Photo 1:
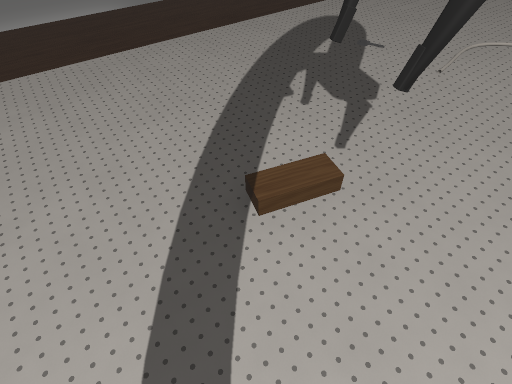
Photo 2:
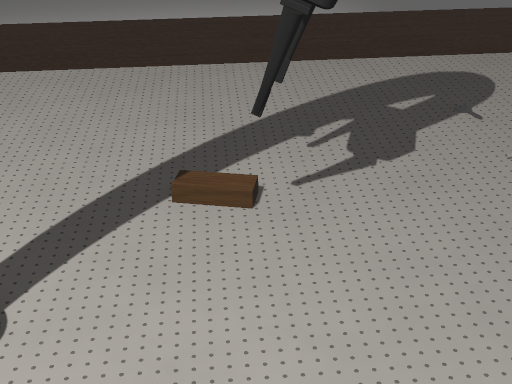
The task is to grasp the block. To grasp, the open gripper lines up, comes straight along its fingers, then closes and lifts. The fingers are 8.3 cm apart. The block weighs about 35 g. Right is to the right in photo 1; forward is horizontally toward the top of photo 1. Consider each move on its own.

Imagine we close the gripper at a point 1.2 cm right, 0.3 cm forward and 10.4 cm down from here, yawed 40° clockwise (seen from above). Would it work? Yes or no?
No

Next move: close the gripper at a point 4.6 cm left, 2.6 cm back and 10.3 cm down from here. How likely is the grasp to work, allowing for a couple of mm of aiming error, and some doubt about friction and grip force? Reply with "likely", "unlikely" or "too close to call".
likely

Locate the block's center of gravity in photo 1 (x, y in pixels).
(293, 182)

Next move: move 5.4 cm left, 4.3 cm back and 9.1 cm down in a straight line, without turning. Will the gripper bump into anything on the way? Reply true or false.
false

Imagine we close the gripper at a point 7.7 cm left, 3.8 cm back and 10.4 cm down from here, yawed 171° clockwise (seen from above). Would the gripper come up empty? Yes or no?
No

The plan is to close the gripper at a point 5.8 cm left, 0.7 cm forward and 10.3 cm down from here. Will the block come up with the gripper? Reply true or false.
false

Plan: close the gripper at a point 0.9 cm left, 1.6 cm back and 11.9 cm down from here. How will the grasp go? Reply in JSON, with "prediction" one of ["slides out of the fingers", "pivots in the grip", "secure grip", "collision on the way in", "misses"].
{"prediction": "collision on the way in"}

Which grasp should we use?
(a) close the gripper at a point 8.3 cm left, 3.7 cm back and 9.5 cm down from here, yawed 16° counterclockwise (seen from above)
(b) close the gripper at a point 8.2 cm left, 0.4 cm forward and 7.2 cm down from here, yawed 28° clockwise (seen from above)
(a)

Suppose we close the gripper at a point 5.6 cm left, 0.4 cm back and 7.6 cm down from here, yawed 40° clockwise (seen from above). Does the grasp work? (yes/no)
no
